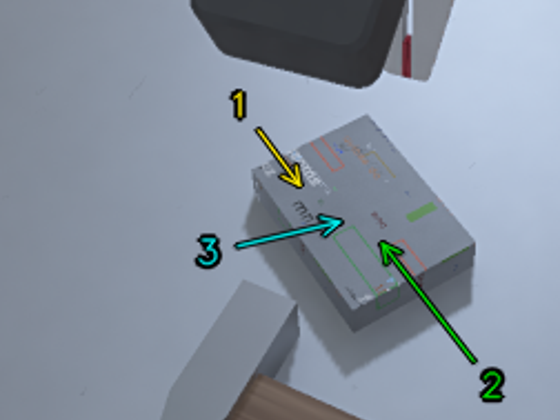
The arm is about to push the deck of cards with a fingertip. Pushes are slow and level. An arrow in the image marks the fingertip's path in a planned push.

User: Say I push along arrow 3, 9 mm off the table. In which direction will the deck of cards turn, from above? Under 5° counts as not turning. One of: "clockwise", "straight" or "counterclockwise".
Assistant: straight
